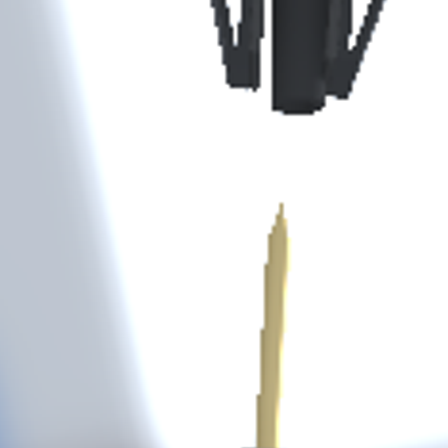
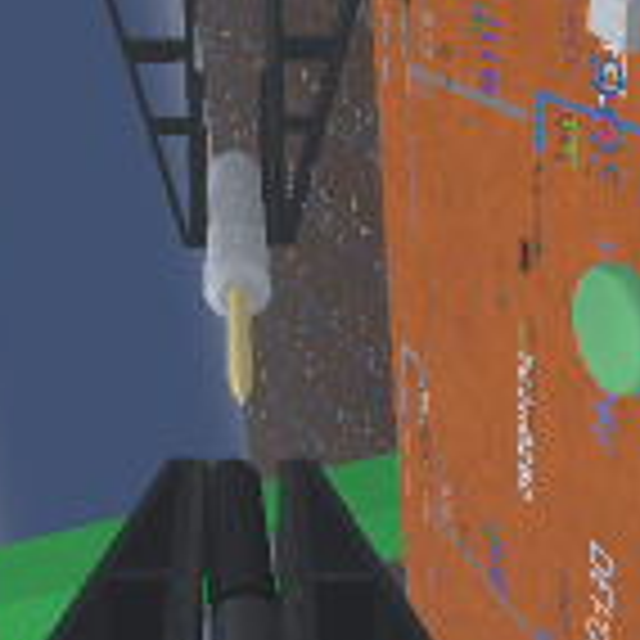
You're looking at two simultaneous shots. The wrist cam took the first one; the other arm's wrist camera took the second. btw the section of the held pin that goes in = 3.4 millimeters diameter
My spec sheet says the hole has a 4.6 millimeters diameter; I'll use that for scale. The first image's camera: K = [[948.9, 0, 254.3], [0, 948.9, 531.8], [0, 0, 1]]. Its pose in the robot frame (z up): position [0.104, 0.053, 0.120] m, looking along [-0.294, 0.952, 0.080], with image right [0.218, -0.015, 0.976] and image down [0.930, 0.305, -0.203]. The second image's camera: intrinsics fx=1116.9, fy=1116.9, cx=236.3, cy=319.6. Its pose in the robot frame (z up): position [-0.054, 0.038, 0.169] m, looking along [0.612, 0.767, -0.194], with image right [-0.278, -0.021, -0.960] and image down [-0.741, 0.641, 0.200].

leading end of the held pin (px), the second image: (241, 403)
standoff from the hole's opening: 13 mm
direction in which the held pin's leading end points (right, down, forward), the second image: [0.01, 0.46, -0.89]

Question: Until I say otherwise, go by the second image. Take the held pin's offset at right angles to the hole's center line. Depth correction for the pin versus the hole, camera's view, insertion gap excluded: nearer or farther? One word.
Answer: farther

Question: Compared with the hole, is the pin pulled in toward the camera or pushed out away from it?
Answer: Pulled in
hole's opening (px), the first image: (297, 106)
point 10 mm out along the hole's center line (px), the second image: (227, 438)
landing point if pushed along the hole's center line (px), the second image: (248, 460)
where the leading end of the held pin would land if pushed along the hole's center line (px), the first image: (283, 97)

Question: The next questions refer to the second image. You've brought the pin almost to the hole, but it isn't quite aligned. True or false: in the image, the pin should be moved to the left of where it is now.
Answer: True
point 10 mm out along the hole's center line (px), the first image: (296, 184)
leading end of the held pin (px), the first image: (281, 203)
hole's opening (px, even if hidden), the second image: (231, 483)
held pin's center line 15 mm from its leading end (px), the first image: (274, 319)
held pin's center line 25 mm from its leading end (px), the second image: (238, 317)

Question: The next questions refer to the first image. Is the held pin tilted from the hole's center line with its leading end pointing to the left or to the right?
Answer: right
